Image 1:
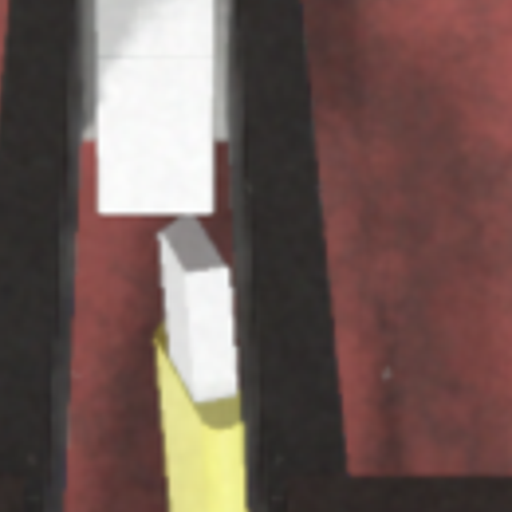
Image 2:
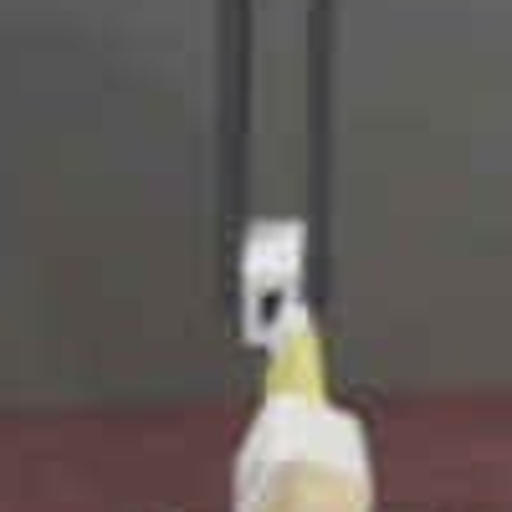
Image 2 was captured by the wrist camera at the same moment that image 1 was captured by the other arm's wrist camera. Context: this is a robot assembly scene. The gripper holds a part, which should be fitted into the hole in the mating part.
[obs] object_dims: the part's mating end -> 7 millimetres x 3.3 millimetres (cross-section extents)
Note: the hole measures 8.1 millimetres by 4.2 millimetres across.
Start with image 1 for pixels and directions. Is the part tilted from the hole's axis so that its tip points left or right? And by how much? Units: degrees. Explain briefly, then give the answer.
Tip at (190, 245)
30 mm back along its center line: (209, 486)
If it were straight, that would be at (188, 486)
The difference has a component of 21.0 px right
At about 11.36 px/mm, that's 21.0 / 11.36 = 1.8 mm
Its rear end leans asin(1.8 / 30) = 3° that way, so its tip points left
Answer: Left, 3°
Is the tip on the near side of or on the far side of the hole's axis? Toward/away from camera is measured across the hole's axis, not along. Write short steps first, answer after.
Image 1: tip at (190, 245), hole at (155, 150)
Image 2: tip at (286, 321), hole at (271, 308)
Let g be the gap along the axis, d the offset away from image 1's camera, and s the offset to the right in image 1
s ≈ 2.9 mm
In image 1 it looks 7.3 mm out along the axis: 0.68 g - 0.73 d + 0.01 s = 7.3
In image 2 it looks 1.7 mm out along the axis: 0.37 g + 0.93 d - 0.1 s = 1.7
Solving: g = 9.1 mm, d = -1.5 mm
Answer: Near side
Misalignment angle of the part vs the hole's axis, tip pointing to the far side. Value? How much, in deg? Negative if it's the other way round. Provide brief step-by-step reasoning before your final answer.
Tip at (190, 245)
30 mm back along its center line: (209, 486)
If it were straight, that would be at (188, 486)
The difference has a component of 0.0 px to the far side
At about 10.42 px/mm, that's 0.0 / 10.42 = 0.0 mm
Its rear end leans asin(0.0 / 30) = 0° that way
Answer: 0
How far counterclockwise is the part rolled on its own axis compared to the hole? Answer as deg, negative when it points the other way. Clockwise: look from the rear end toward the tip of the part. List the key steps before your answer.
Across its tip, its midline runs from (172, 253) to (209, 237)
Matched to the hole, that would run from (170, 246) to (211, 244)
So it's rolled about 25° clockwise
Answer: -25
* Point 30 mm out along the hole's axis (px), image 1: (155, 401)
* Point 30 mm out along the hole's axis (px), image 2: (263, 381)
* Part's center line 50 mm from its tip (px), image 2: (299, 465)
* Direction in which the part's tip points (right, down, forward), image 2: [-0.05, -0.33, 0.94]
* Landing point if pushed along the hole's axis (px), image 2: (288, 300)
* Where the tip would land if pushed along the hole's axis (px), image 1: (191, 164)
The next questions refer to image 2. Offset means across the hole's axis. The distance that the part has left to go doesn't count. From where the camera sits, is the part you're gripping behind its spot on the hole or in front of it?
In front
